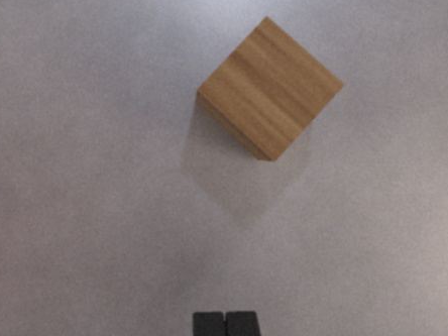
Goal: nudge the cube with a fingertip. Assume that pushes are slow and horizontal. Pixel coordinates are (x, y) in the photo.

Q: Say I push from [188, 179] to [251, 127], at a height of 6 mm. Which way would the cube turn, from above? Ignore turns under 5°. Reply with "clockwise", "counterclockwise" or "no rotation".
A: counterclockwise

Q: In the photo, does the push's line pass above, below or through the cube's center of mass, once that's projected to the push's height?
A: Below it

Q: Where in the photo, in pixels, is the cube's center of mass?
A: [261, 94]

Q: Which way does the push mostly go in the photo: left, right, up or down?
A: right
